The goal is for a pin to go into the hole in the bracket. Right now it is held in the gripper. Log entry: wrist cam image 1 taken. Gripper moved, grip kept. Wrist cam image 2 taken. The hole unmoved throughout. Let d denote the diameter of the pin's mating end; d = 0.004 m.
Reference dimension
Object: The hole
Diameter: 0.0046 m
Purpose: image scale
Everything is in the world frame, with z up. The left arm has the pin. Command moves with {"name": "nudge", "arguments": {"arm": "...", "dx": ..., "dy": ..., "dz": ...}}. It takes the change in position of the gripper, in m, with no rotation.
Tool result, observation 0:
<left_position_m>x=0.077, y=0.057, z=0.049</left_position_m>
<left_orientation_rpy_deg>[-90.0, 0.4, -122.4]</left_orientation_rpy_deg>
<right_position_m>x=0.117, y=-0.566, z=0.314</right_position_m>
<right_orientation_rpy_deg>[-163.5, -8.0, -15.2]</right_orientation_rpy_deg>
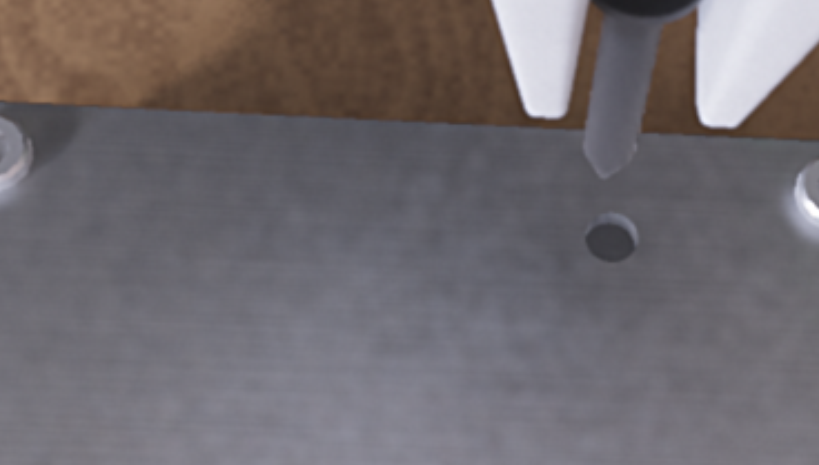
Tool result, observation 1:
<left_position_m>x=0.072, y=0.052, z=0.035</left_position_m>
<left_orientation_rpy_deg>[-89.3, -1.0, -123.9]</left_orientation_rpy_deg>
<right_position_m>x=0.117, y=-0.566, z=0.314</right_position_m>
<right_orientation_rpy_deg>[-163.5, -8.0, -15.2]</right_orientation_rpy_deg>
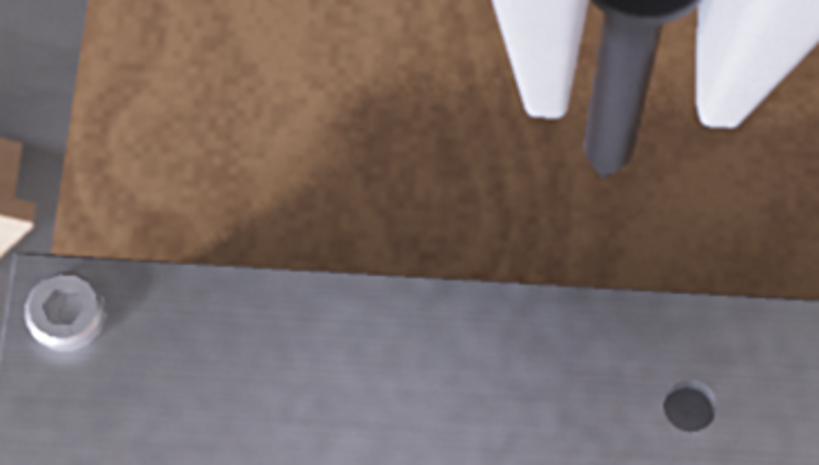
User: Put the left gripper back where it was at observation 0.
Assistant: {"name": "nudge", "arguments": {"arm": "left", "dx": 0.005, "dy": 0.005, "dz": 0.014}}
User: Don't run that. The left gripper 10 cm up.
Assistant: {"name": "nudge", "arguments": {"arm": "left", "dx": 0.000, "dy": 0.000, "dz": 0.100}}
